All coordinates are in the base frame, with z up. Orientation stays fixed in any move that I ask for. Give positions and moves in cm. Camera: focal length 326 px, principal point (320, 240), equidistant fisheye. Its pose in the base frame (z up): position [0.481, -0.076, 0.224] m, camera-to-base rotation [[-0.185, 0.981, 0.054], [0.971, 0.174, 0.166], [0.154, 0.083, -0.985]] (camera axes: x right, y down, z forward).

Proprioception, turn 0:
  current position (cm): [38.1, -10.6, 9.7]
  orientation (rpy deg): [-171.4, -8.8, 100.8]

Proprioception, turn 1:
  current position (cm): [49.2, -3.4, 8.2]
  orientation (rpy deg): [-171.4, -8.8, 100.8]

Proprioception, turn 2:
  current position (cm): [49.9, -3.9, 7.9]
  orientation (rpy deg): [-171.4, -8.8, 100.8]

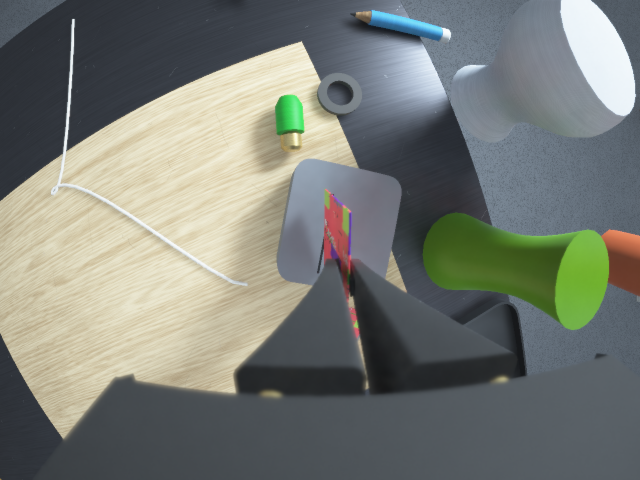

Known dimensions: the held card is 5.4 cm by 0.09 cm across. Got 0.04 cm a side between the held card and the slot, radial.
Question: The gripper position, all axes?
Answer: [49.9, -3.9, 7.9]
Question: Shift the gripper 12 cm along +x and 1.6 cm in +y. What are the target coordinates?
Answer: [61.9, -2.3, 7.9]
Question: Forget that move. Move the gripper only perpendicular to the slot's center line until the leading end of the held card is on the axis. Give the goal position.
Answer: [50.2, -3.7, 7.9]
